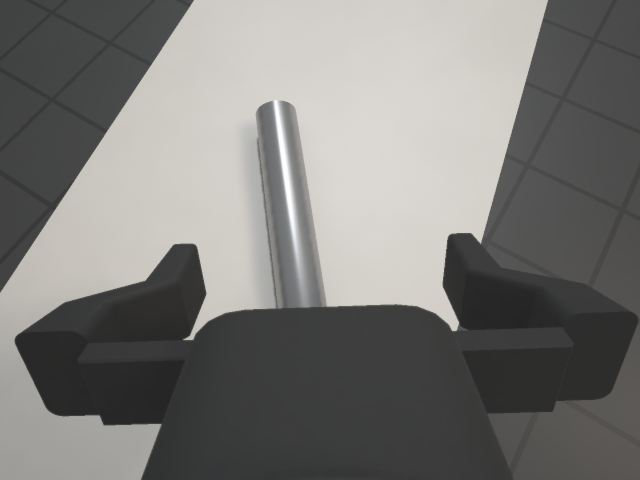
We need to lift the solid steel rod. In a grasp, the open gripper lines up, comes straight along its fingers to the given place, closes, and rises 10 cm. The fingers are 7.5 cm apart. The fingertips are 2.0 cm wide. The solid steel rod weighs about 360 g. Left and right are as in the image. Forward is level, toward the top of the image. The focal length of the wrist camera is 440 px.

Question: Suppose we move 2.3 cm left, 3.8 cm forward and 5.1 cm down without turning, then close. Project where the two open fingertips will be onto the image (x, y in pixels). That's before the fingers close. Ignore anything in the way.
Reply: (191, 225) and (357, 219)

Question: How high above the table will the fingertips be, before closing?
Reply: 2.5 cm

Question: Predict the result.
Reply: It slips out of the fingers as they lift.

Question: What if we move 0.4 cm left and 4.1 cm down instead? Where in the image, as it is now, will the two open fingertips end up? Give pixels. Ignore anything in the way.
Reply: (221, 302) and (410, 295)

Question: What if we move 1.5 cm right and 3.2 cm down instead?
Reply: (264, 296) and (464, 289)

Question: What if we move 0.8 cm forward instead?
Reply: (204, 247) and (442, 238)

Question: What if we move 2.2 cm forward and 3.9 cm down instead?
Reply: (233, 247) and (416, 241)

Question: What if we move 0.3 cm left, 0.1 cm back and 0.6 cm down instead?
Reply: (198, 279) and (432, 271)

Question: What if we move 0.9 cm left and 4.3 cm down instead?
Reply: (211, 303) and (397, 297)

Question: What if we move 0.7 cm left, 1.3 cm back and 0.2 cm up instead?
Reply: (173, 310) and (427, 301)
